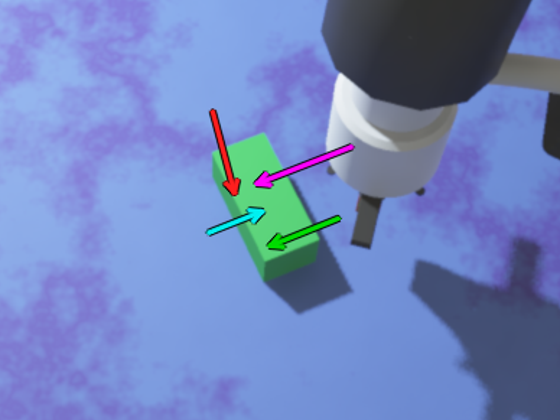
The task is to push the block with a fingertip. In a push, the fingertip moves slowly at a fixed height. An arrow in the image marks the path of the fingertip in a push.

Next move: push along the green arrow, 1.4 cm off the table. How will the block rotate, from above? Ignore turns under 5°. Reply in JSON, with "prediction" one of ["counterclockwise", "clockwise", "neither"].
{"prediction": "clockwise"}
